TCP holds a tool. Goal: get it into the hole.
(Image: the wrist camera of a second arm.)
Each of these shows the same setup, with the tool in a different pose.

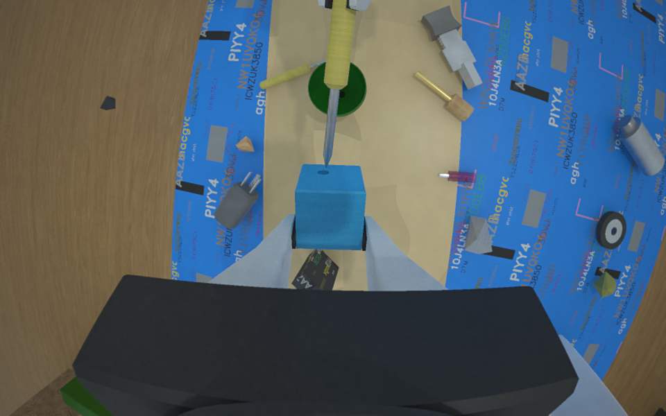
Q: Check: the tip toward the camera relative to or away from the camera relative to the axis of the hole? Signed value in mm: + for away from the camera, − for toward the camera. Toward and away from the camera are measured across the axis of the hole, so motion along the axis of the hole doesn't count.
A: 1
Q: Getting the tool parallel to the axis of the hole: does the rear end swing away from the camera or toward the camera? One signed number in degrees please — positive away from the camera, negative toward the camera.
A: 2
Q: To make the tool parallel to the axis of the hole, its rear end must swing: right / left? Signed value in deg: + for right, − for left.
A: -5

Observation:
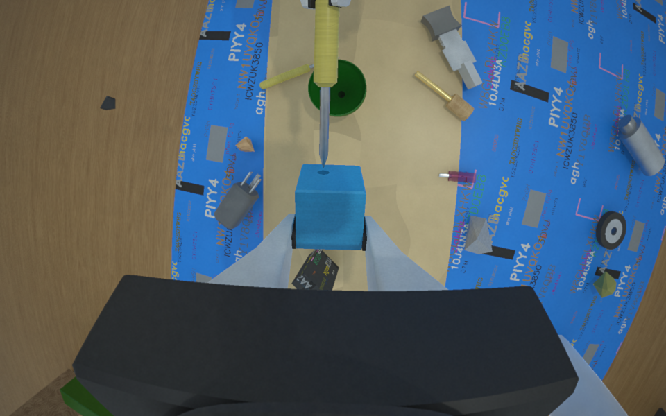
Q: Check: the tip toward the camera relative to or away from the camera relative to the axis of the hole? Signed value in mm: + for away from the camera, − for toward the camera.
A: 0
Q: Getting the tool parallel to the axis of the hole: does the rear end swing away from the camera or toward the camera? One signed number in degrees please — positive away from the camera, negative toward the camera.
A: 0
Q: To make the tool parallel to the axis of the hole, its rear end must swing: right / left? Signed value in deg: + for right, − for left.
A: 0

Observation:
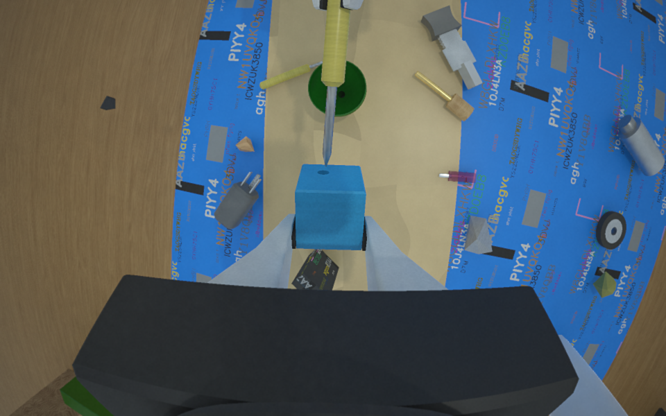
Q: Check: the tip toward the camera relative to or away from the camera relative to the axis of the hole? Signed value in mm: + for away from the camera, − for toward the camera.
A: 1
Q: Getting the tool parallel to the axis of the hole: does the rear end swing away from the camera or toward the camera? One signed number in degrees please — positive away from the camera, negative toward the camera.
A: -3
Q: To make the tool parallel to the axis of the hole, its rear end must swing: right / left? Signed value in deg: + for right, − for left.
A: -3

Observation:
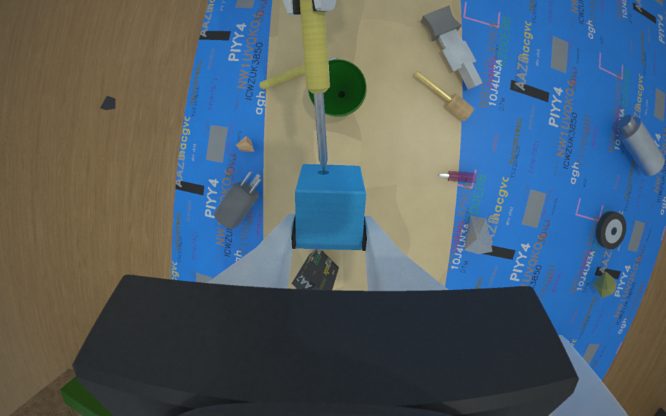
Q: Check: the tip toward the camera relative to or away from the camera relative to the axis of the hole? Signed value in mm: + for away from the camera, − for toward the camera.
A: 0
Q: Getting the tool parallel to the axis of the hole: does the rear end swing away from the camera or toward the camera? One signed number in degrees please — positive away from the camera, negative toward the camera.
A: 2
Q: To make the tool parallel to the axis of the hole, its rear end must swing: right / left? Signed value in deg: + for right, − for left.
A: 5

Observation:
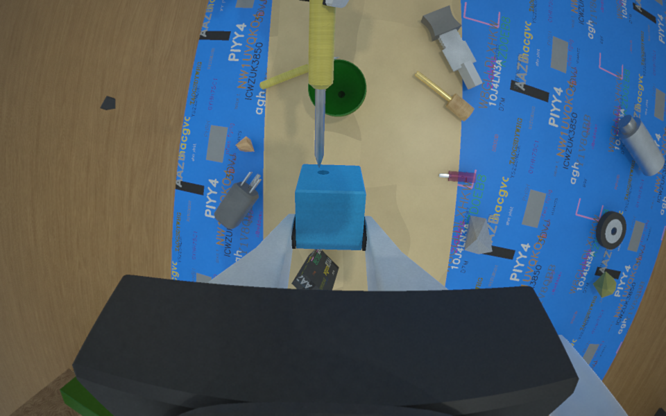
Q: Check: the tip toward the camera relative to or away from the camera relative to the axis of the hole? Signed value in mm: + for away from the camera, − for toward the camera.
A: -2
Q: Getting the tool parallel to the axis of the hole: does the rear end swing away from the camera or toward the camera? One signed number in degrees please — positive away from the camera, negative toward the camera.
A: 8
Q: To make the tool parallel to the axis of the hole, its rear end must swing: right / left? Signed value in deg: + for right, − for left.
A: 0

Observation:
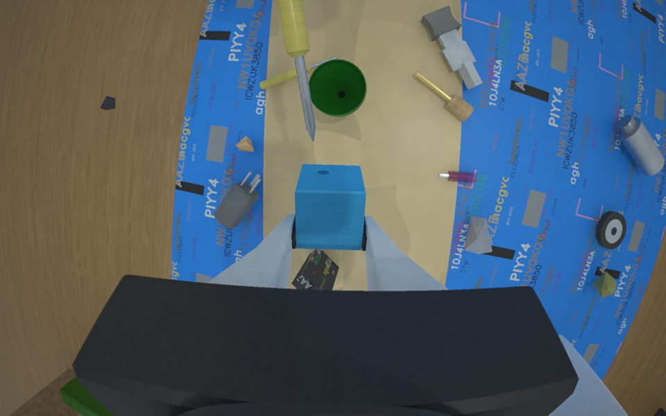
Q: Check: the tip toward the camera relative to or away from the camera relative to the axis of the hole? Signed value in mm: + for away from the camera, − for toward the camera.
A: -4
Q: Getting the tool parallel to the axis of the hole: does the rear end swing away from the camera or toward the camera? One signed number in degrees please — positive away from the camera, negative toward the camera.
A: -1
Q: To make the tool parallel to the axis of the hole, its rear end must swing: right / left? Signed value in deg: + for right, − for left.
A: 10

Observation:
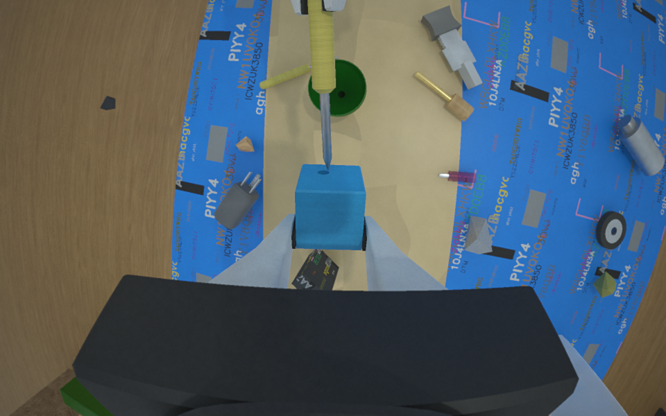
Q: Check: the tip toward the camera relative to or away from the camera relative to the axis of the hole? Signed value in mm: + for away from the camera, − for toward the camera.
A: 3
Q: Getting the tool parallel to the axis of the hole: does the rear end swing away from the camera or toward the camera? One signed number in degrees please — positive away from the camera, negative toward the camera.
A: 5
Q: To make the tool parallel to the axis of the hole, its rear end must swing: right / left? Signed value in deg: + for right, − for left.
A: 4

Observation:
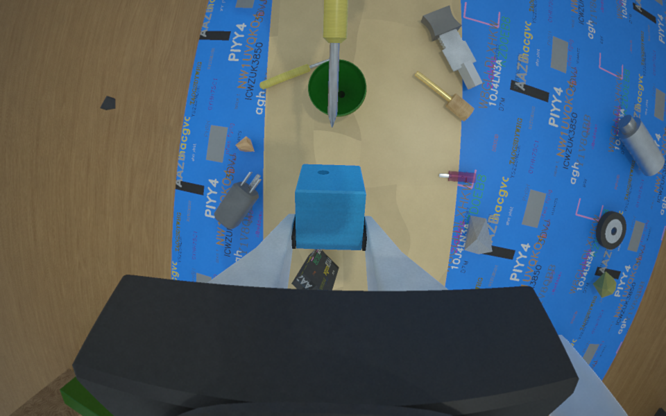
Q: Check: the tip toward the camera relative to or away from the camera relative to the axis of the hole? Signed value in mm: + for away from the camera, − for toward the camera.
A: 0
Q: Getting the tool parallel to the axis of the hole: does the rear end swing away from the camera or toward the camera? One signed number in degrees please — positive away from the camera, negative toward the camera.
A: 0
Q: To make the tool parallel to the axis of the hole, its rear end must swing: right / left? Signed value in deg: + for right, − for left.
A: 0
